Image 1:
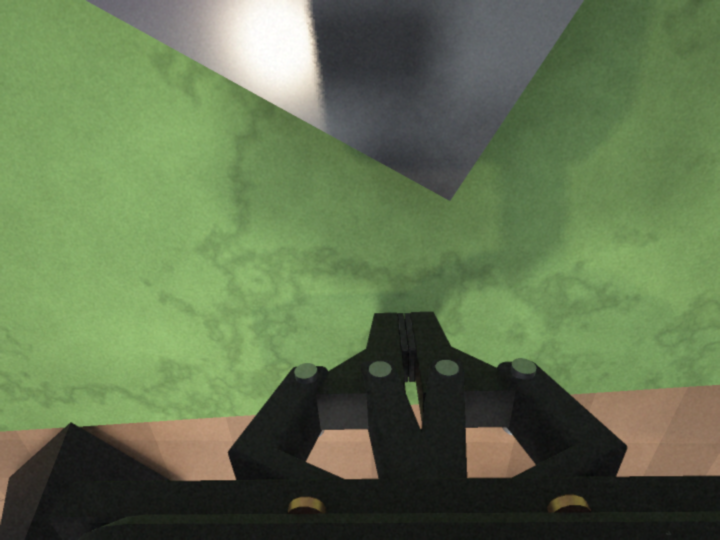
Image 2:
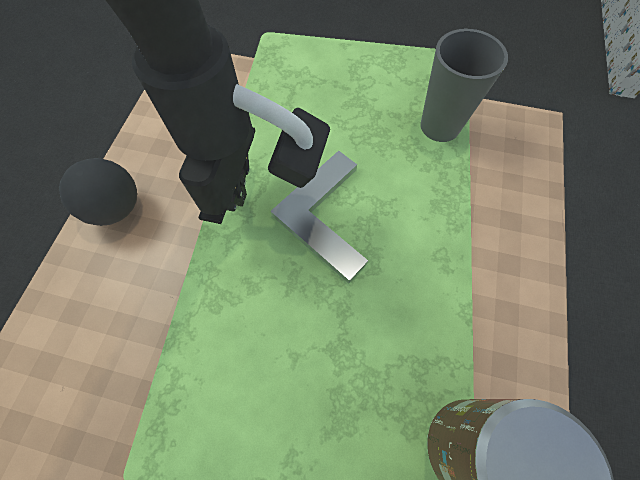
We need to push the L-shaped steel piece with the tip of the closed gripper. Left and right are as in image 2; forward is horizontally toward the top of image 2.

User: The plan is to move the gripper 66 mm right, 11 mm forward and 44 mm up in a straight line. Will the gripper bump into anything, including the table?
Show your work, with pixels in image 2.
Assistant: Path of the gripper's tip: (240, 199) to (300, 166)
Height above the table: 5 mm to 50 mm
Nothing is in the way.
Answer: No.
